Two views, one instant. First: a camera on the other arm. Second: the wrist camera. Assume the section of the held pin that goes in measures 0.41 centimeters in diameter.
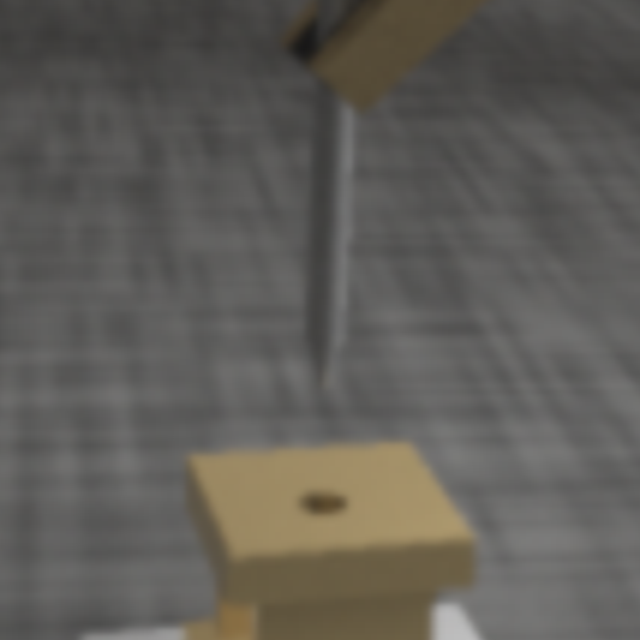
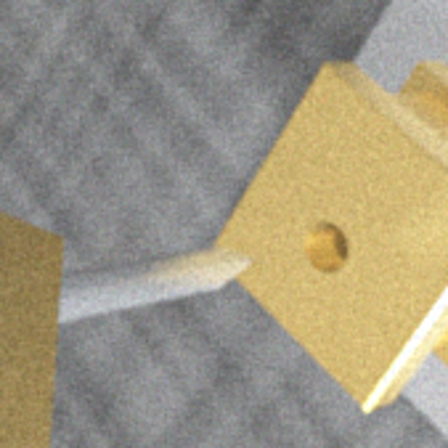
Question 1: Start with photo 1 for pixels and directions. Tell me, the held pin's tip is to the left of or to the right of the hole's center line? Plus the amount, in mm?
left, 0.5 mm
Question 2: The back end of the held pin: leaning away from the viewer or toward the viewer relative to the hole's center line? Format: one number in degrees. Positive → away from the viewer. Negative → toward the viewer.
0
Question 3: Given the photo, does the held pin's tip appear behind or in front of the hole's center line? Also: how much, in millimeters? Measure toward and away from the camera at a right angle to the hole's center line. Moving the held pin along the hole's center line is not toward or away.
in front, 0.1 mm
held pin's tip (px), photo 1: (322, 388)
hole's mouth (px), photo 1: (322, 503)
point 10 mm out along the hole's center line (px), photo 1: (325, 415)
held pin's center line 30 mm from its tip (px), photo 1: (333, 107)
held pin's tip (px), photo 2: (250, 259)
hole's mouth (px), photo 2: (326, 247)
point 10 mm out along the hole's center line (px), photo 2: (272, 258)
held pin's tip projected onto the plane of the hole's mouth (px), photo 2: (323, 244)
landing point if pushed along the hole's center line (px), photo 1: (317, 503)
